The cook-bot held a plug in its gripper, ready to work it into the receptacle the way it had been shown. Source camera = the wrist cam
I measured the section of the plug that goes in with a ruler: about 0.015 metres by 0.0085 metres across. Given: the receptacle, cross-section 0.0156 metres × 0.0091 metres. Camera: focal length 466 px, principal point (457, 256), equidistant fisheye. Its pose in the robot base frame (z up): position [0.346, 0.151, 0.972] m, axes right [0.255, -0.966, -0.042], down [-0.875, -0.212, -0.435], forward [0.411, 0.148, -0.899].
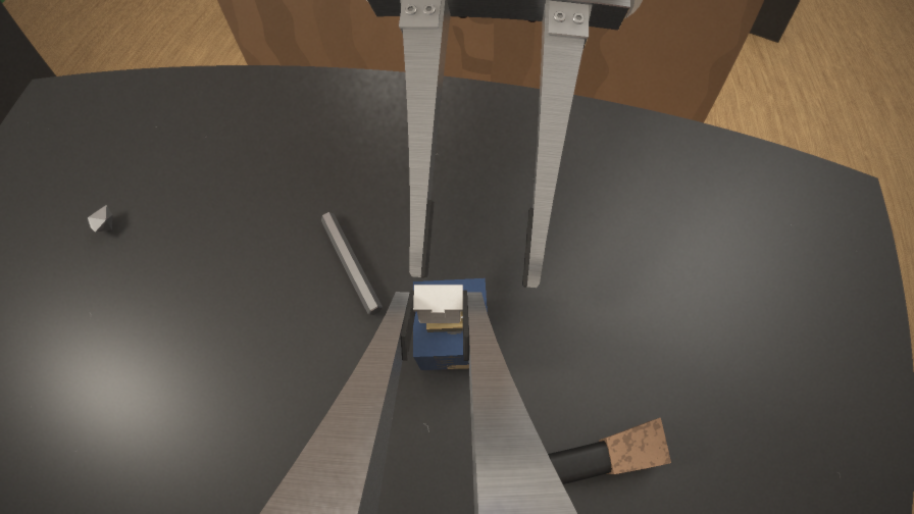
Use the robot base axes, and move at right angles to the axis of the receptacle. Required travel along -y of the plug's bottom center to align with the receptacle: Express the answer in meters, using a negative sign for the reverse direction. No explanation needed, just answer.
0.0021
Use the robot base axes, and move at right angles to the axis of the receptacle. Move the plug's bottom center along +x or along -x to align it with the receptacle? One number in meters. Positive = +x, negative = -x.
0.0042
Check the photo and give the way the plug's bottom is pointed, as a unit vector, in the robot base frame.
[-0.05, 0.03, -1.00]
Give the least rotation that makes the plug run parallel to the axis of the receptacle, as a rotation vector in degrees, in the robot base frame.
[-2, -3, 0]
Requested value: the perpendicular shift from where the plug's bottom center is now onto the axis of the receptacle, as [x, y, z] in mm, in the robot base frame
[4.2, -2.1, 0.0]
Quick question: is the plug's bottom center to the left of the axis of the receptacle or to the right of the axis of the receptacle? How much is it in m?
left, 0.0037 m
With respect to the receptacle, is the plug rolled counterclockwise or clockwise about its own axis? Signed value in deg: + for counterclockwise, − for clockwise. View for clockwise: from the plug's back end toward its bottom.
-2
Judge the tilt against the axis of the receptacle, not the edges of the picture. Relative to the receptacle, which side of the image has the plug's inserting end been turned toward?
Left
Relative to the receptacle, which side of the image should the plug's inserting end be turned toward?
Right
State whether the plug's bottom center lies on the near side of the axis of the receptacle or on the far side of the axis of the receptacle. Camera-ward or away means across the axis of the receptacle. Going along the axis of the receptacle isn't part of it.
near side
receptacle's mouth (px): (449, 312)
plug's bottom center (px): (439, 312)
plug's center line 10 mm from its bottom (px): (438, 302)
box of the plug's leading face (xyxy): [418, 301, 460, 323]
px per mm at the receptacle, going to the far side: 2.4
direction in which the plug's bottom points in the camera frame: [0.00, 0.47, 0.88]
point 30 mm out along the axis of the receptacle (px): (444, 283)
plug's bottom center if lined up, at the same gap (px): (448, 303)
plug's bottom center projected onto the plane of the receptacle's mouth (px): (441, 321)
